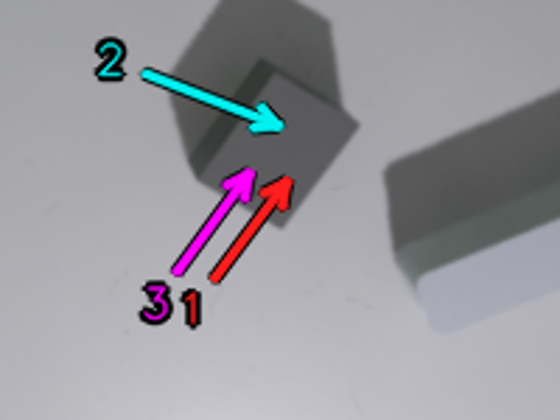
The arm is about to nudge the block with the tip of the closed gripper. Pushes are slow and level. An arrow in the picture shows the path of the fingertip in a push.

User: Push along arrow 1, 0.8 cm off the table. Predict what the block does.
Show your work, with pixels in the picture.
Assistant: The push goes from (214, 278) to (286, 181).
In the picture, it goes mostly up.
The center of mass is at (271, 143).
The push's line passes right of the center of mass.
Pushing up, right of the center of mass, turns it counterclockwise.
Answer: It slides, and turns counterclockwise by about 35° (seen from above).
